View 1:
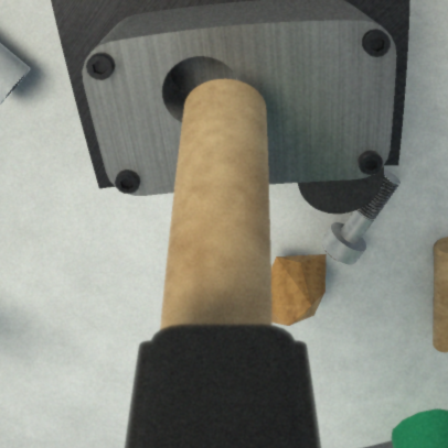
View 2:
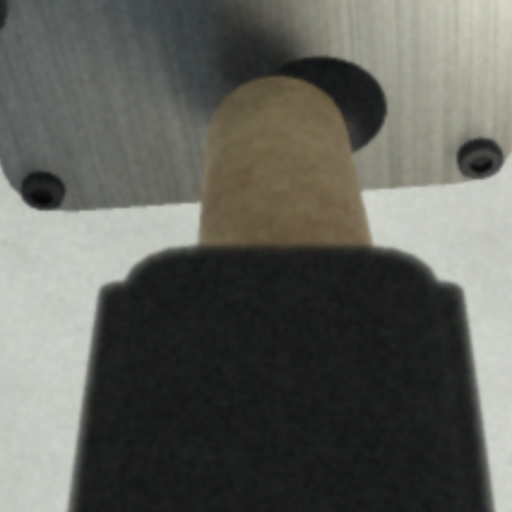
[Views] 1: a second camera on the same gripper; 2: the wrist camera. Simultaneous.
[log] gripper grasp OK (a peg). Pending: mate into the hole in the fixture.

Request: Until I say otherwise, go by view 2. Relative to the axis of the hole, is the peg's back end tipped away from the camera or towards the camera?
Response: Towards

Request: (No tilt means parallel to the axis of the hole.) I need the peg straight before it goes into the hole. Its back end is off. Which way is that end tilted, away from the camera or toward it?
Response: Toward the camera.

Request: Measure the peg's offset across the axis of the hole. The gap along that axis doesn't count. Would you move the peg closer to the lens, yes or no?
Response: No

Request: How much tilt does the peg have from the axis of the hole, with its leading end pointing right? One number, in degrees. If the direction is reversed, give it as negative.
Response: -2.2
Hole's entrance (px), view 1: (201, 92)
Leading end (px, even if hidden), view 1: (225, 105)
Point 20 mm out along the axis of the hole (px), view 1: (197, 124)
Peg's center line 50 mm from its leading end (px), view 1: (217, 298)
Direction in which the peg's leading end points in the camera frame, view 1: [0.03, -0.89, 0.45]
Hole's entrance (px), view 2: (319, 110)
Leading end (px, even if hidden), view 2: (276, 137)
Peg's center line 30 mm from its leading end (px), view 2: (284, 239)
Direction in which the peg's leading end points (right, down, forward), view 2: [-0.03, -0.41, 0.91]
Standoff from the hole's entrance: 6.6 mm
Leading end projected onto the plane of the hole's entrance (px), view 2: (276, 106)
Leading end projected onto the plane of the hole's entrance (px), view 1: (225, 95)

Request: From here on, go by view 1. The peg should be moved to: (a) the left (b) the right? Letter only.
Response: a

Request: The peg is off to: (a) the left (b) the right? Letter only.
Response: b
